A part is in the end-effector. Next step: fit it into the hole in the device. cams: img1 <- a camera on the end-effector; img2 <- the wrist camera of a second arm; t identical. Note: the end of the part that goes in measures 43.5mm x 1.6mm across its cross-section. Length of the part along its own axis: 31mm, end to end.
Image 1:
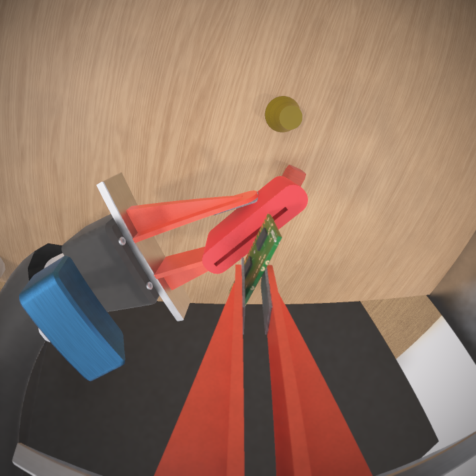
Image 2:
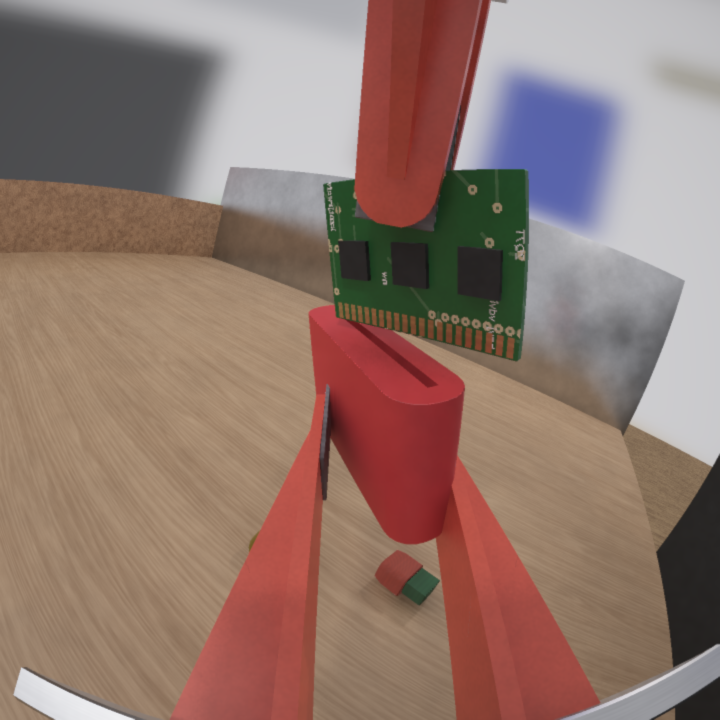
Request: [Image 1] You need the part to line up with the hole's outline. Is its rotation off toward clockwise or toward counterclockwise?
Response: It's off toward counterclockwise.

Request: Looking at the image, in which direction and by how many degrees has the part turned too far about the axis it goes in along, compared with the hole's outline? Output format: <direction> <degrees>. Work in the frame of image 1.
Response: counterclockwise 25.8

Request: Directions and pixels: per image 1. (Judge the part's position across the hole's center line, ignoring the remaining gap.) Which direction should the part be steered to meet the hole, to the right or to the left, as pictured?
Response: It should be steered to the right.

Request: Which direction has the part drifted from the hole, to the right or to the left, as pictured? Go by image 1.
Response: It has drifted to the left.

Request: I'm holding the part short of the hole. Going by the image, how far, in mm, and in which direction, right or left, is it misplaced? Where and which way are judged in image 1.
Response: 1.8 mm, left

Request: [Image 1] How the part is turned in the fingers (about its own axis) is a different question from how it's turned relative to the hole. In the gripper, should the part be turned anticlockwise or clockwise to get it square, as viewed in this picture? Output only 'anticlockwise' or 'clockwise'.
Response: anticlockwise

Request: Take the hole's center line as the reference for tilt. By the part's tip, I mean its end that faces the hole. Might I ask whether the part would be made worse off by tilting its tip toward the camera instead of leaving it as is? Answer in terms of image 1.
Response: No

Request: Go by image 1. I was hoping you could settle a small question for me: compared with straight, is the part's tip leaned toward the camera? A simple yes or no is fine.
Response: No

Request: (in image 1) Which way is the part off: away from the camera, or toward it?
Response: away
